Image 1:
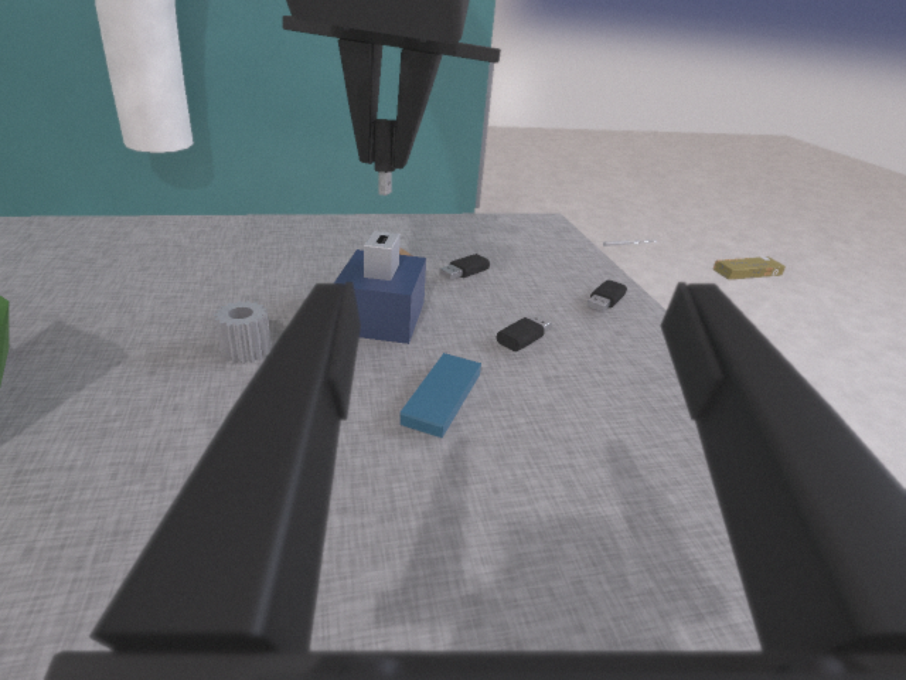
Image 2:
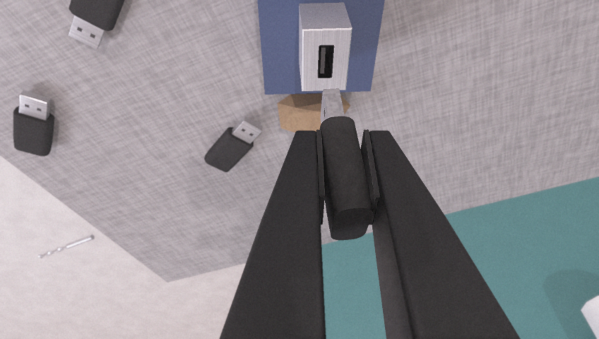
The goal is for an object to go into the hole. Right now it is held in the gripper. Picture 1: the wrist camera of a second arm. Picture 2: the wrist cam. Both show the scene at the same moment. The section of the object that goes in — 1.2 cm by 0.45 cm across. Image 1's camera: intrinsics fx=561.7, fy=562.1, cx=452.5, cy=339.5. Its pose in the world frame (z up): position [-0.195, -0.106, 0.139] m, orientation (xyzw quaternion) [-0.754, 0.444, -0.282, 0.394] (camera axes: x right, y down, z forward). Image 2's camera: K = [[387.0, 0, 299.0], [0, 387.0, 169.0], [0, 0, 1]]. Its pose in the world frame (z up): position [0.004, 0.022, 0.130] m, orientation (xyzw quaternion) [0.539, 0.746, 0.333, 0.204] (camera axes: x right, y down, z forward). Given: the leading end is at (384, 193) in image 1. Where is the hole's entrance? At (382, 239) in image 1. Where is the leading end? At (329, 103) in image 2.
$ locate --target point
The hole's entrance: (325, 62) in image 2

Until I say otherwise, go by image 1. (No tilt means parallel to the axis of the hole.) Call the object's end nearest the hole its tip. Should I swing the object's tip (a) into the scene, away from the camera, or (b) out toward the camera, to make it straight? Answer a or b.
a
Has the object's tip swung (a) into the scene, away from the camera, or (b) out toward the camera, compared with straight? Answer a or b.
b
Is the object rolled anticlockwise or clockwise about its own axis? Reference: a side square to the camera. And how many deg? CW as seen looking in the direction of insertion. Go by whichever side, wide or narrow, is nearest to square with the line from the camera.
Can't tell exactly from this view: somewhere between 36° clockwise and 6° clockwise. I'd look again from closer, or from another side.
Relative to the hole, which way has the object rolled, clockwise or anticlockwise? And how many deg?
0°
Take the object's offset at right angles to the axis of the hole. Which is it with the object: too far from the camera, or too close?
Too close to the camera, 3.8 mm.
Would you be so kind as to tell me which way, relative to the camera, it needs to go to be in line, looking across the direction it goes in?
Away from the camera
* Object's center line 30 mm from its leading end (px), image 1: (385, 135)
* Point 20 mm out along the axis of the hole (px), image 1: (382, 205)
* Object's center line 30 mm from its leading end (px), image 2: (345, 195)
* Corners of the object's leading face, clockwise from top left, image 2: (322, 88), (339, 87), (335, 117), (320, 117)
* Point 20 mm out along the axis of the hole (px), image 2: (332, 96)
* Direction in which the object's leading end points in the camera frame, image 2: [-0.09, -0.83, 0.55]
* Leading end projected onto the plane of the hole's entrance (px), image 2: (320, 53)
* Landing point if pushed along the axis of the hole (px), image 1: (384, 242)
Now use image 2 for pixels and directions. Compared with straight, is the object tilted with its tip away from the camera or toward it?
It's tilted with its tip toward the camera.
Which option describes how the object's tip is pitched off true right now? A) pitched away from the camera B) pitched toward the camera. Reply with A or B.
B
